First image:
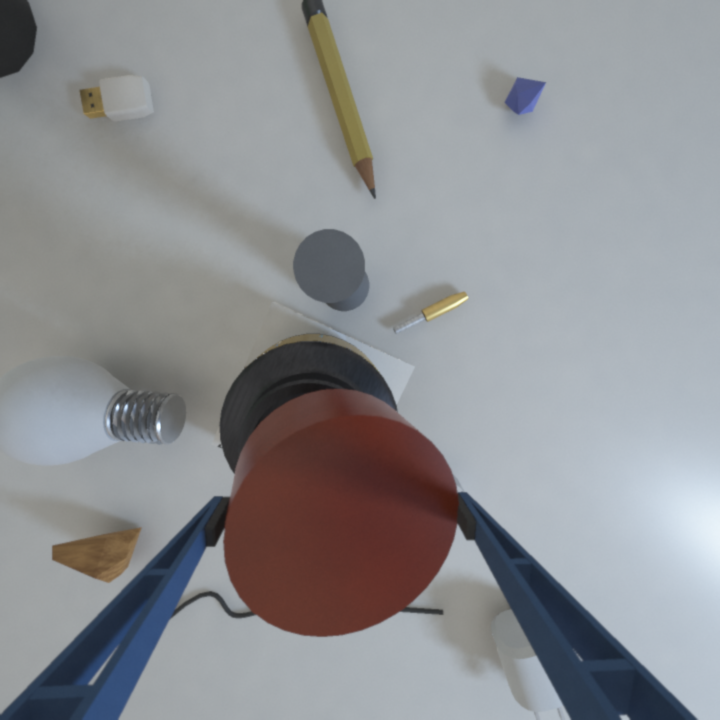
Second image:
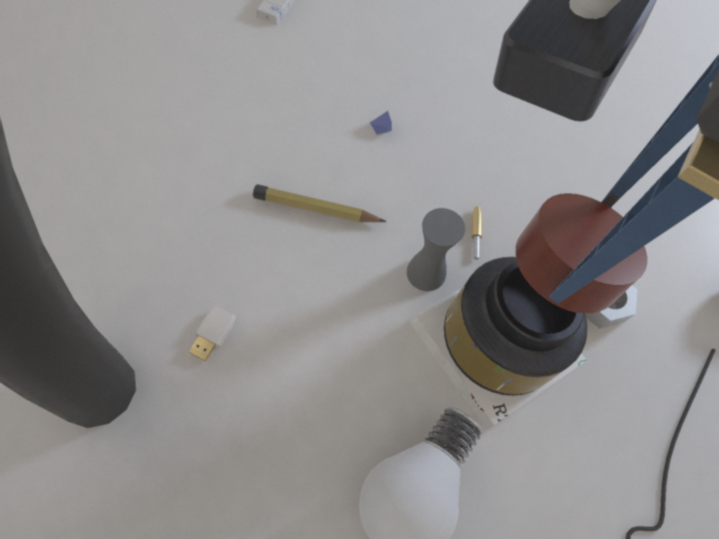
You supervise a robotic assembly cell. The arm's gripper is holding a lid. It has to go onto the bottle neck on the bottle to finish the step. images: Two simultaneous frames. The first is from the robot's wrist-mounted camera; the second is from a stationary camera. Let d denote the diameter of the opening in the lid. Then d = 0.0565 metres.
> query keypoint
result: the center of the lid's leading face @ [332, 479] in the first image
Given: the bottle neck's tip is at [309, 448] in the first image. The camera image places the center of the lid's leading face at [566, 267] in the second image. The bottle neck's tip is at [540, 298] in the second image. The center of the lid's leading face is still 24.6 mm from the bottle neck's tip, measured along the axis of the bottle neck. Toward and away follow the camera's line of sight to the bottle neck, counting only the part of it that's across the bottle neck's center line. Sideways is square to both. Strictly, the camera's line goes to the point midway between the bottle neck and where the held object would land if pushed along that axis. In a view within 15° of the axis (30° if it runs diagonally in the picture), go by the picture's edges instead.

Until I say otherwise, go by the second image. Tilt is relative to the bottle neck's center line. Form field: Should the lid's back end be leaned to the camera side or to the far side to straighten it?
The back end should be leaned 8.7° to the camera side.
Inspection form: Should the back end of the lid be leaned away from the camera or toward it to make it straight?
The back end should be leaned 8.7° toward the camera.
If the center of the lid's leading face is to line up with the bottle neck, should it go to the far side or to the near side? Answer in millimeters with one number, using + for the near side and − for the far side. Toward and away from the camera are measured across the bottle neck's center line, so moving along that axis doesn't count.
8.3
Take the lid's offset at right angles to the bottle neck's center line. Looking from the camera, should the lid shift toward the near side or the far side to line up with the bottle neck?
Near side
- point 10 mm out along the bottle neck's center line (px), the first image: [308, 459]
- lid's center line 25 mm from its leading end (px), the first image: [349, 527]
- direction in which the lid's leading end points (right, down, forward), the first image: [-0.25, -0.16, 0.95]
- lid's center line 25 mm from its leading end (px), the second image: [591, 238]
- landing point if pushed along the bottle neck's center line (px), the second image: [545, 287]
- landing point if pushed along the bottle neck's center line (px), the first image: [331, 448]
